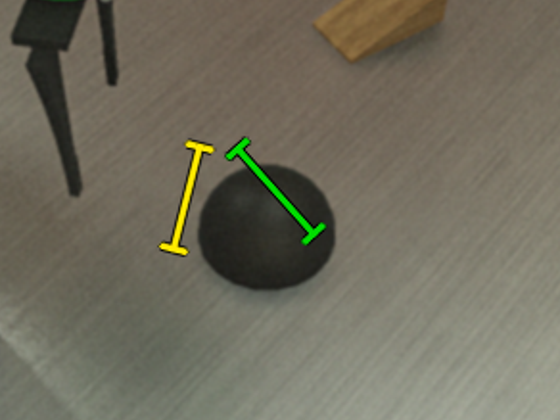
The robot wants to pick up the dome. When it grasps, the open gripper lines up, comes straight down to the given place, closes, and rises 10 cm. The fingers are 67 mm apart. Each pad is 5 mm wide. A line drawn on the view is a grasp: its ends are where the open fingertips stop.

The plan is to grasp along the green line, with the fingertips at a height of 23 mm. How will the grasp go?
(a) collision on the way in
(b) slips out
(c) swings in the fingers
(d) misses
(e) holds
b
